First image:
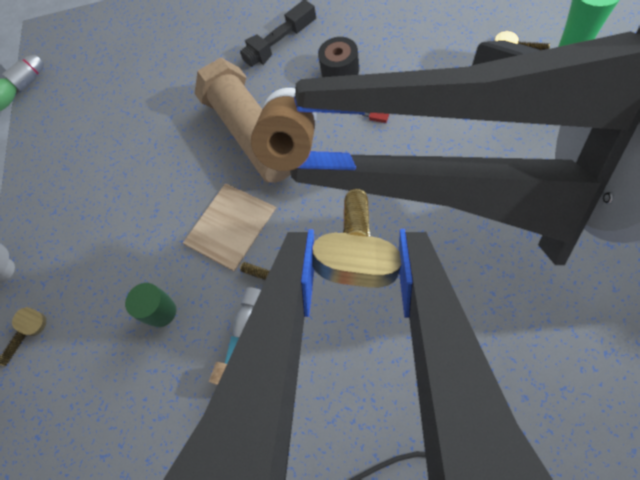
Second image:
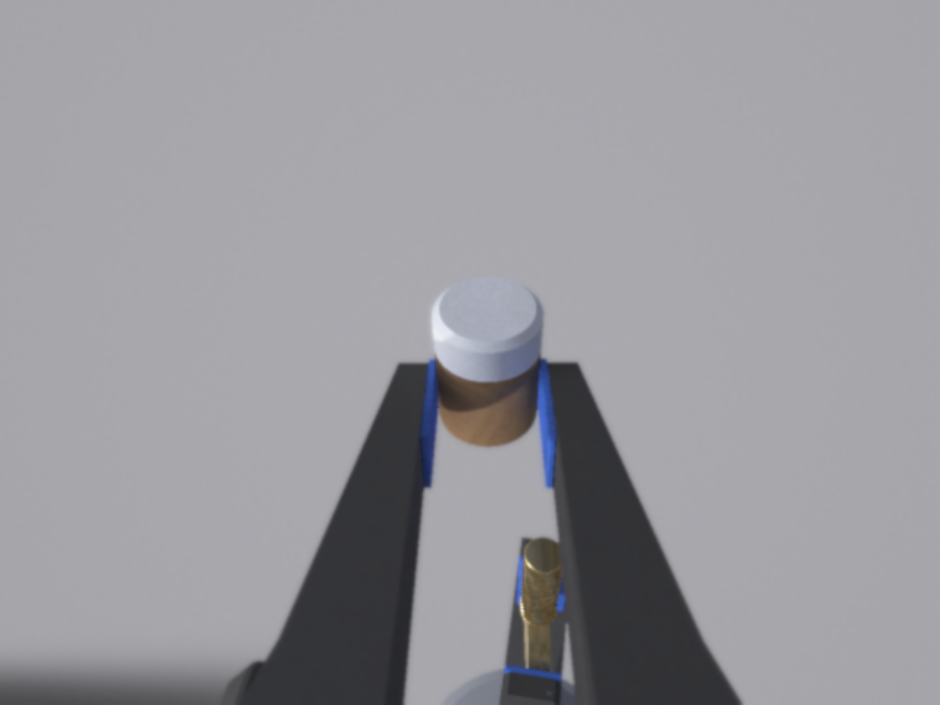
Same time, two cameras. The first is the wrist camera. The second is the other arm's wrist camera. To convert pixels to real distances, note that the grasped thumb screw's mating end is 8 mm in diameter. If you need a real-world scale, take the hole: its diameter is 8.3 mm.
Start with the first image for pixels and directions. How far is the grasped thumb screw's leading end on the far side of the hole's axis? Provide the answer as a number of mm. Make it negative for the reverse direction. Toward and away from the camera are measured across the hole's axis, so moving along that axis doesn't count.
10.3
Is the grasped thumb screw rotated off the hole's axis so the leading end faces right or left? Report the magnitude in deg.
0°
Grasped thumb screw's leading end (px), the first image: [356, 199]
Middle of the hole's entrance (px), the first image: [280, 144]
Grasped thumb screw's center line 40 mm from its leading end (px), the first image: [356, 276]
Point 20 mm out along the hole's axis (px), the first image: [272, 171]
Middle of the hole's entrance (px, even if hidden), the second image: [488, 408]
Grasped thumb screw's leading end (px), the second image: [544, 554]
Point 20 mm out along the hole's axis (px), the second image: [488, 465]
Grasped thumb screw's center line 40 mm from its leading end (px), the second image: [535, 639]
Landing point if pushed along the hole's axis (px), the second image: [547, 522]
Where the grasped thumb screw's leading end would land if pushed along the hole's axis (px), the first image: [356, 182]
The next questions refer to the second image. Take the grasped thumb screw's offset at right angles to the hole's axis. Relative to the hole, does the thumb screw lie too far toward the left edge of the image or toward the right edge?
It lies too far toward the right edge.
